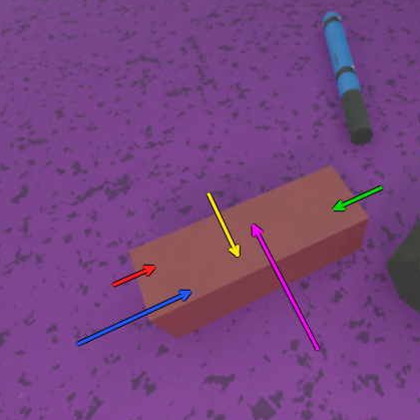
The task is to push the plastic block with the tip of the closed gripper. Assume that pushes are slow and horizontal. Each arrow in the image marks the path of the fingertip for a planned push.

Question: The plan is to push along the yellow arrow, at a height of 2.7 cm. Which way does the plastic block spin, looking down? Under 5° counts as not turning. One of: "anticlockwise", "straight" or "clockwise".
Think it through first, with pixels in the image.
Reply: The push goes from (208, 194) to (237, 255).
In the image, it goes mostly down.
The center of mass is at (255, 250). Projected to the push's height, it's at (253, 242).
The push's line passes left of the center of mass.
Pushing down, left of the center of mass, turns it counterclockwise.
Answer: anticlockwise
